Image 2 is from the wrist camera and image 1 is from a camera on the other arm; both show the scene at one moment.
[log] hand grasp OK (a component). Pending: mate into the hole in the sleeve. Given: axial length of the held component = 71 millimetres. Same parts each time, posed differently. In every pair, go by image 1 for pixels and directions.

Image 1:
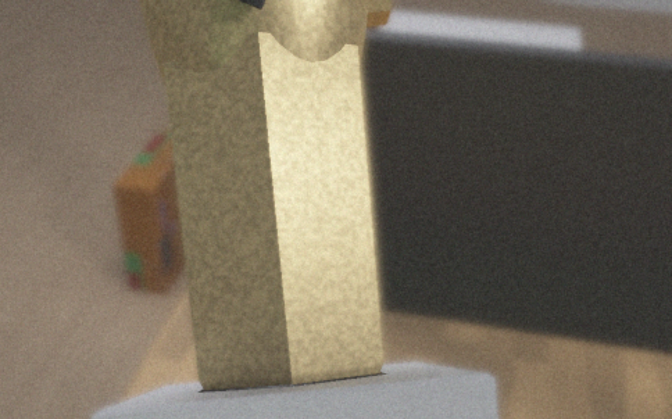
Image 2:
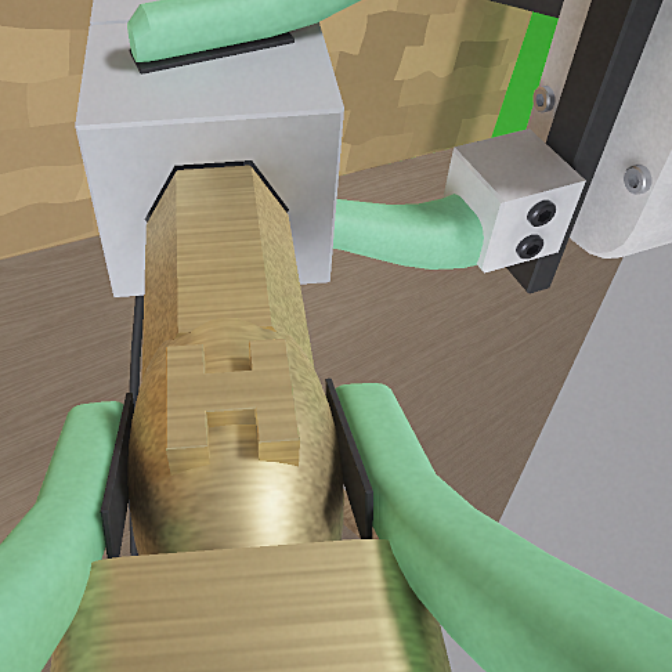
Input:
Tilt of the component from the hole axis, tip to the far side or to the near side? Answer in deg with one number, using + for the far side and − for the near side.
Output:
0
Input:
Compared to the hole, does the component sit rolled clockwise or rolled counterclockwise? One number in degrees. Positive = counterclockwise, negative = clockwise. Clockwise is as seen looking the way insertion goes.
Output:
0
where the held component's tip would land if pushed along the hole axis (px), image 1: [292, 380]

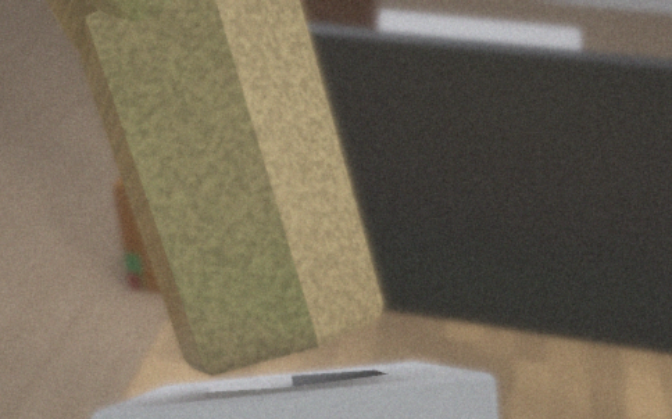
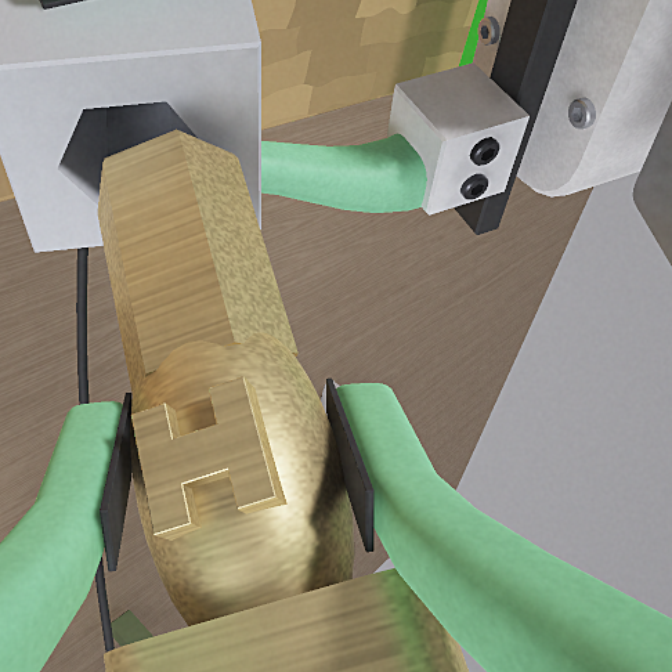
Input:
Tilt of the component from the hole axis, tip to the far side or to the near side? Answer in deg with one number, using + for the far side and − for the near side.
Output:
7
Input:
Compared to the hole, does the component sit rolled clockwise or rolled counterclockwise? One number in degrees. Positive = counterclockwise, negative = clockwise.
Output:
17
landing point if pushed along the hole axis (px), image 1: [287, 383]
